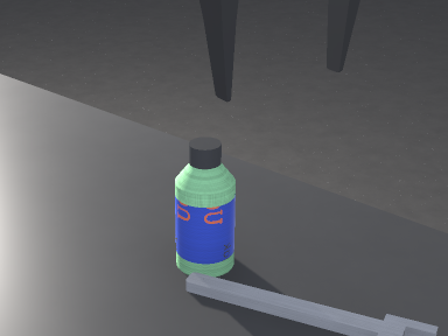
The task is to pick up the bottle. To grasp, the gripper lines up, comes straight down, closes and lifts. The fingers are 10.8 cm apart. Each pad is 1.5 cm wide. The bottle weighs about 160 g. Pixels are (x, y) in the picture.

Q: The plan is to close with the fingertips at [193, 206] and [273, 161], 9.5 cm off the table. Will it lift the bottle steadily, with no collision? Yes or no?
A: No
